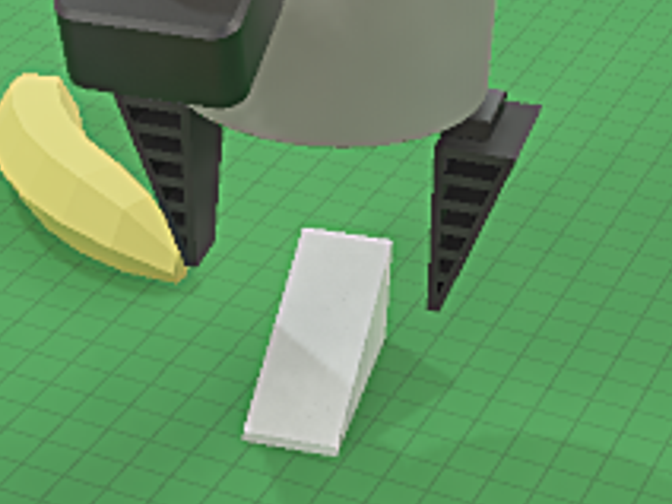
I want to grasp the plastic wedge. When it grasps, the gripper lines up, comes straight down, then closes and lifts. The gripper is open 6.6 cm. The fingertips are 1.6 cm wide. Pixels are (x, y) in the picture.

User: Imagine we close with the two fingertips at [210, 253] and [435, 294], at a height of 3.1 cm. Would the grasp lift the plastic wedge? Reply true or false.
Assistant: false
